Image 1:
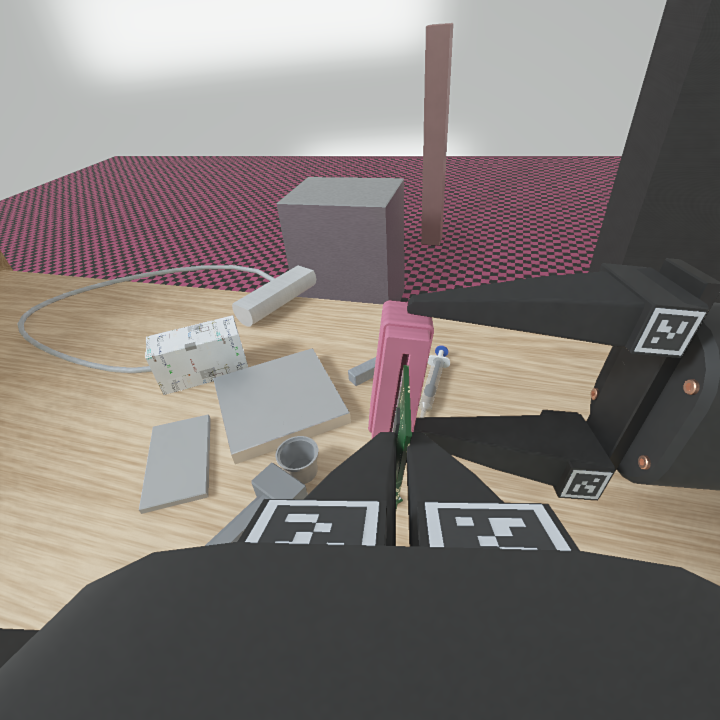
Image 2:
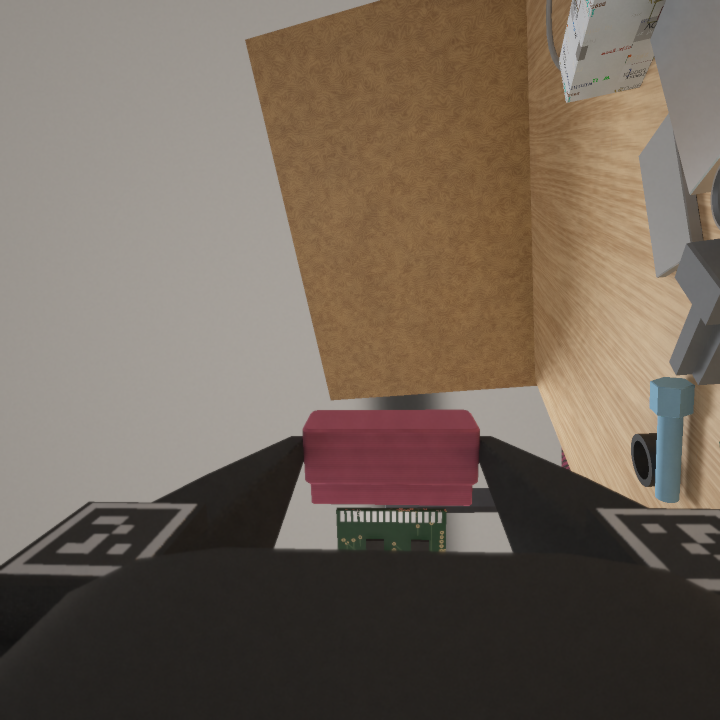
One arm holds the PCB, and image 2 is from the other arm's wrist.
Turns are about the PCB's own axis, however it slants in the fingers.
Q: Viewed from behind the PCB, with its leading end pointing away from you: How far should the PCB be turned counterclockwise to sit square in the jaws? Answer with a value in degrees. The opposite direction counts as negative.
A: 8.6
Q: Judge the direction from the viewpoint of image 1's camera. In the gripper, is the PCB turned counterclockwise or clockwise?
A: Clockwise
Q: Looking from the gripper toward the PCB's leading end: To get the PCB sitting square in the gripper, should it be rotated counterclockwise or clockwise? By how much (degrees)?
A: 8.6° counterclockwise
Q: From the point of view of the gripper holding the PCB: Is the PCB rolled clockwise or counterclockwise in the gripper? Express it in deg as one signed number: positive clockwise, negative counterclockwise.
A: 8.6
